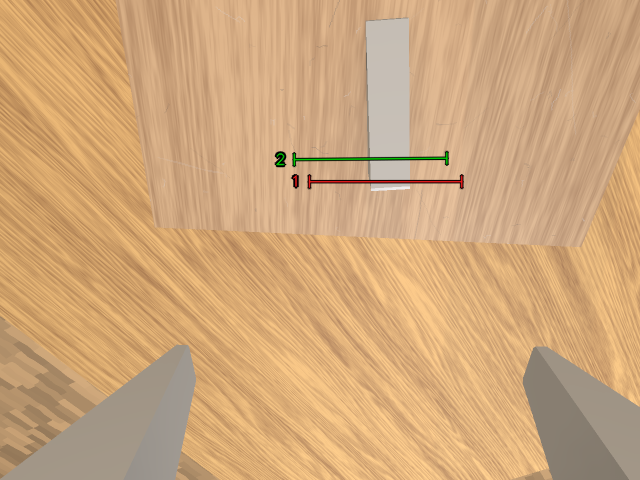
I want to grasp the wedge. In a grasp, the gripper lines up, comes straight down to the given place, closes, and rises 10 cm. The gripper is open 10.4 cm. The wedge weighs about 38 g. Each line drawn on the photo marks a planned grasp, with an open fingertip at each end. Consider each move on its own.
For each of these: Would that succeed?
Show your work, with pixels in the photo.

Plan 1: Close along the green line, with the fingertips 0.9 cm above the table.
Open fingertips: [294, 159] and [446, 158]
Way in: clear.
The fingers overlap it by 2.0 cm from their tips.
Width at the pads: 2.6 cm
Once gripped, the pads press on it head-on.
Weight: about 38 g
Center of mass: [387, 126], 2.3 cm horizontally from the middle of where it's gripped
The pads can hold that.
Answer: Yes.

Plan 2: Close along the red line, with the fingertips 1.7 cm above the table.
Open fingertips: [309, 181] and [461, 181]
Way in: clear.
The fingers overlap it by 1.3 cm from their tips.
Width at the pads: 2.5 cm
Once gripped, the pads press on it head-on.
Weight: about 38 g
Center of mass: [387, 126], 3.4 cm horizontally from the middle of where it's gripped
The pads can hold that.
Answer: Yes.
